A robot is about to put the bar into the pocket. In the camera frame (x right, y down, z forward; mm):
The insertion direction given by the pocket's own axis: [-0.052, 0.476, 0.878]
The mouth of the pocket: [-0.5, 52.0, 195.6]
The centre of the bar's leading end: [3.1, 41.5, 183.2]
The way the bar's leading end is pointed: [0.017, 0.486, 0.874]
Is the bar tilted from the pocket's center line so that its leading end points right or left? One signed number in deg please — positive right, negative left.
4

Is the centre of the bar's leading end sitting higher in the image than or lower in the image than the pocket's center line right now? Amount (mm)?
3 mm higher

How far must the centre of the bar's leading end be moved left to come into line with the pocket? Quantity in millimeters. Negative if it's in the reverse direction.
3

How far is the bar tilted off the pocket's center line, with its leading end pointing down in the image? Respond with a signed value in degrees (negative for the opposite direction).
1
